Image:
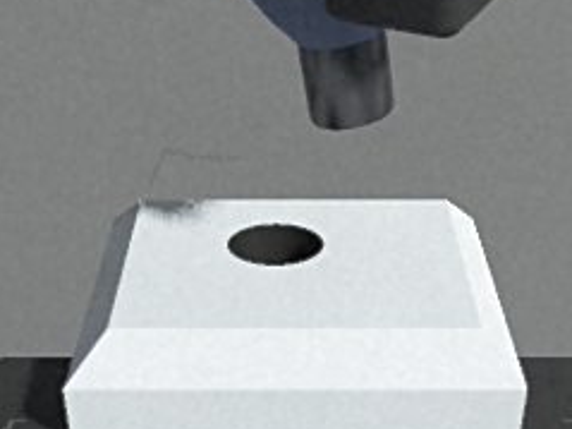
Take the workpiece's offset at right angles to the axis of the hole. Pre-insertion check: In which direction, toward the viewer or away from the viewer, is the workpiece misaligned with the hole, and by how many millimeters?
Away from the viewer, 4.8 mm
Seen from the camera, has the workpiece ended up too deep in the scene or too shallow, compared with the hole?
Too deep
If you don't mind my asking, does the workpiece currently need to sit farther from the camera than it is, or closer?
closer
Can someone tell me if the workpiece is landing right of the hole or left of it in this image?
It's landing right of it.
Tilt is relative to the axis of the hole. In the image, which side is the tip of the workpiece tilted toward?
Right
